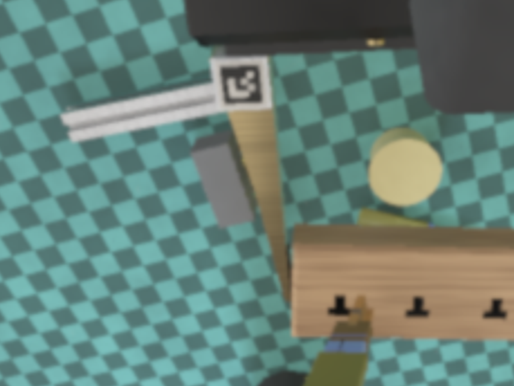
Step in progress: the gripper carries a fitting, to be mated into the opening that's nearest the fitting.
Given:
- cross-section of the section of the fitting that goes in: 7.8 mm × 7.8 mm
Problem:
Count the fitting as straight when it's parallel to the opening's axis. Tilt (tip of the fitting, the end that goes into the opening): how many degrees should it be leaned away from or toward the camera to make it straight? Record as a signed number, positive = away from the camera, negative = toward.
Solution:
-7°
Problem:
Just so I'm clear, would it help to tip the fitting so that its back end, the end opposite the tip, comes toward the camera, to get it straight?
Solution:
No
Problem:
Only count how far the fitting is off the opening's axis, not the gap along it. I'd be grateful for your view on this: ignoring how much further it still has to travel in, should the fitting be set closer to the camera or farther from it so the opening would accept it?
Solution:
farther
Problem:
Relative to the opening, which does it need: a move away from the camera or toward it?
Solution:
away
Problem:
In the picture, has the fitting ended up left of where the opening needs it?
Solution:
No
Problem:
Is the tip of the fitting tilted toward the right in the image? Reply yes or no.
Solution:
yes
